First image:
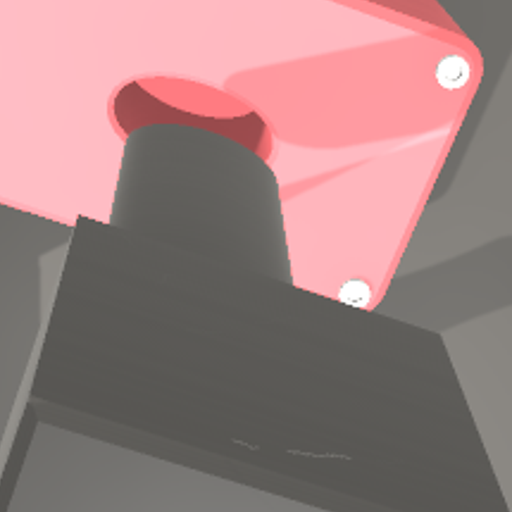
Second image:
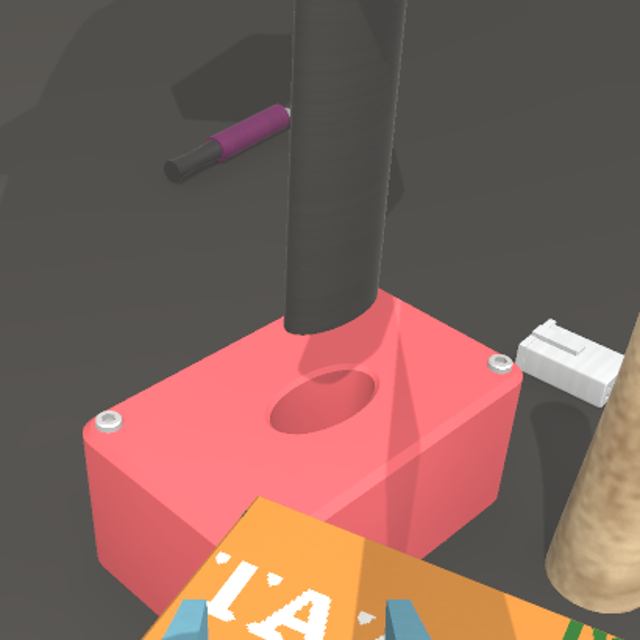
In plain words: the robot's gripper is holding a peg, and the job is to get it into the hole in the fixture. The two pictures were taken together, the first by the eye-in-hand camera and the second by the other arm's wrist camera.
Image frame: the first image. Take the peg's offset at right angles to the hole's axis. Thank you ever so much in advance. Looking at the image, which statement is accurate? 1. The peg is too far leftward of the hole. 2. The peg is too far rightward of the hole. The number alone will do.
2
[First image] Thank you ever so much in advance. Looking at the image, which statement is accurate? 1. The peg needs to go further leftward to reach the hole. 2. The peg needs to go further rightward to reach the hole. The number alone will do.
1
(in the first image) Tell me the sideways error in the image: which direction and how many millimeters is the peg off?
Right, 1.4 mm
